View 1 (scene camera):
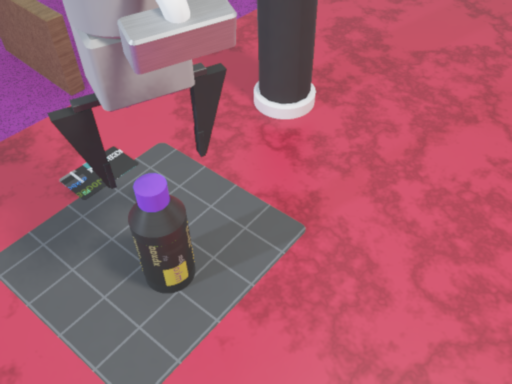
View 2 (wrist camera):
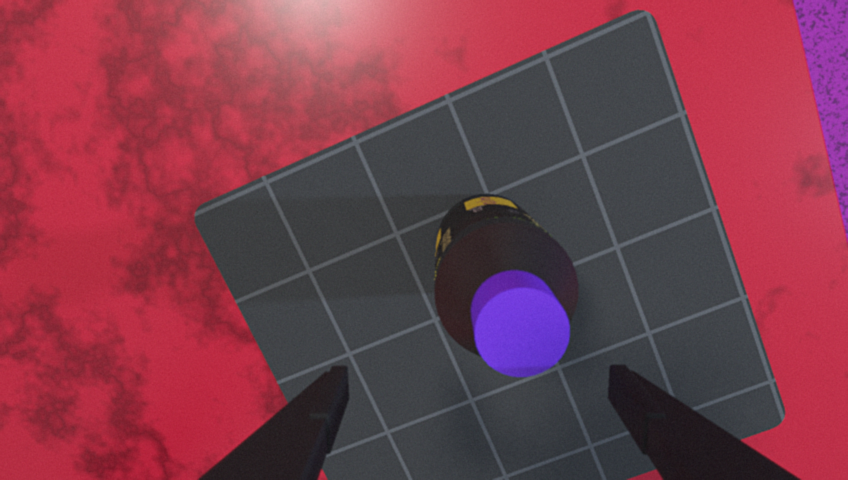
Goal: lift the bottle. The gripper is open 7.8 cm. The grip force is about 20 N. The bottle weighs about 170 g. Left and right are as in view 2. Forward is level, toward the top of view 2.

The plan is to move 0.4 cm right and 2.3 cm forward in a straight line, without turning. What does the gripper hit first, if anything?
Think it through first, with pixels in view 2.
Path of the gripper's tip: [477, 382] to [493, 311]
Height above the table: 13.3 cm to 13.3 cm
Nothing is in the way.
Answer: Nothing
